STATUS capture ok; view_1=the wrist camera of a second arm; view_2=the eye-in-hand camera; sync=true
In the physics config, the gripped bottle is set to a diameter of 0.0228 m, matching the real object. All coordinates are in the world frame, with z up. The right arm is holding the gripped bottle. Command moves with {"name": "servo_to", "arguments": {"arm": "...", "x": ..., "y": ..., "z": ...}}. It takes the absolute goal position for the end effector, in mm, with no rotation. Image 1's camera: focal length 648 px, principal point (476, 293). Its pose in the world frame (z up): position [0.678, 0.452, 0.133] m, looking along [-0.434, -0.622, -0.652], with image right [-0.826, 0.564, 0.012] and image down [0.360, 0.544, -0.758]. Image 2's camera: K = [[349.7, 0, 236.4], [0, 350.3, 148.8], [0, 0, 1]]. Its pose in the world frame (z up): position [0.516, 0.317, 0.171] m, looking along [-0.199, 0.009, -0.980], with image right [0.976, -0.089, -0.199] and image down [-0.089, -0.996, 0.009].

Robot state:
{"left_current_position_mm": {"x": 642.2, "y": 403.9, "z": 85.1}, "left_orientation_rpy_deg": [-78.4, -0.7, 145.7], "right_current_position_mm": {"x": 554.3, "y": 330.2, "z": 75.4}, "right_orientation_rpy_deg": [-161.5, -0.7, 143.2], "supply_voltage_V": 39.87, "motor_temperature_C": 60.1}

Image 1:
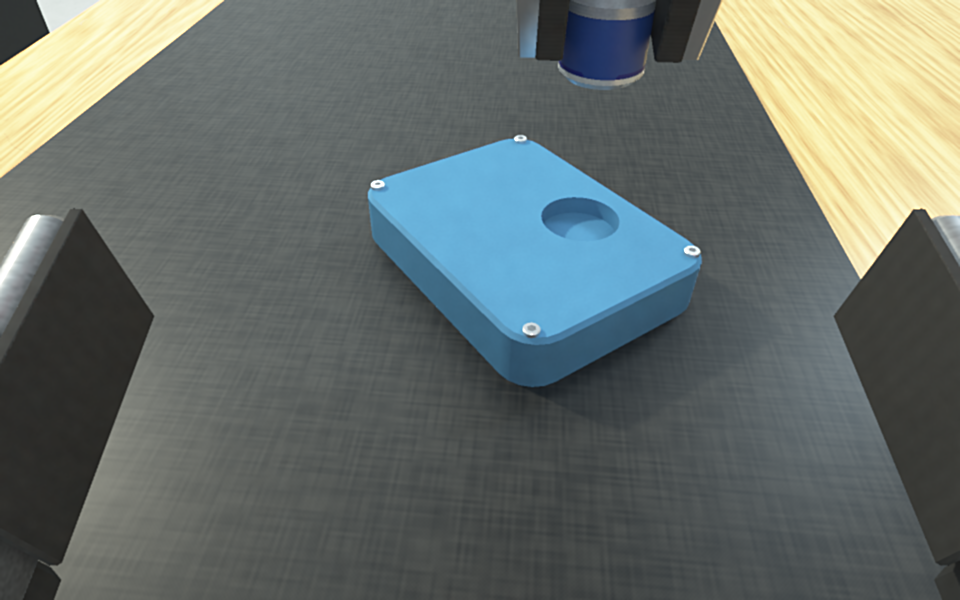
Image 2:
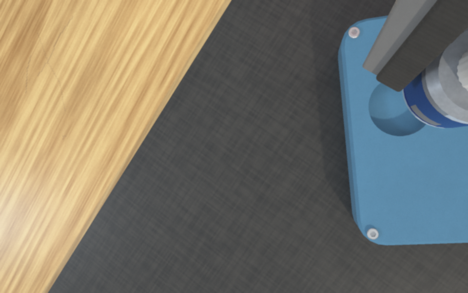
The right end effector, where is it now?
{"x": 554.3, "y": 330.2, "z": 75.4}
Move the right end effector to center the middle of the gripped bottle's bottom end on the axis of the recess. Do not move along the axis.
{"name": "servo_to", "arguments": {"arm": "right", "x": 554.2, "y": 330.3, "z": 75.4}}
